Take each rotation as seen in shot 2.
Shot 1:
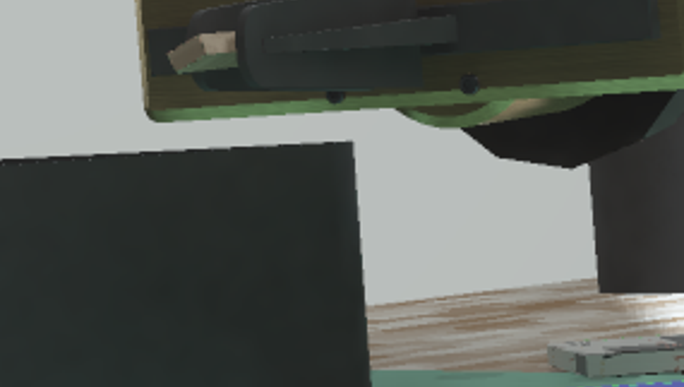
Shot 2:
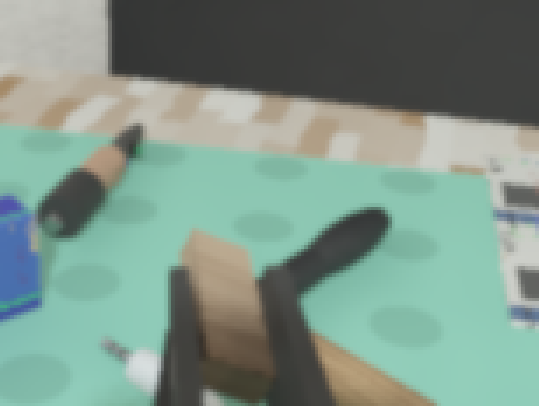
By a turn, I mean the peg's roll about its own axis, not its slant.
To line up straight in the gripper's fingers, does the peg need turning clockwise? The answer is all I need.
no

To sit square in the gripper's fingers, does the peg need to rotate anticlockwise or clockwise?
anticlockwise
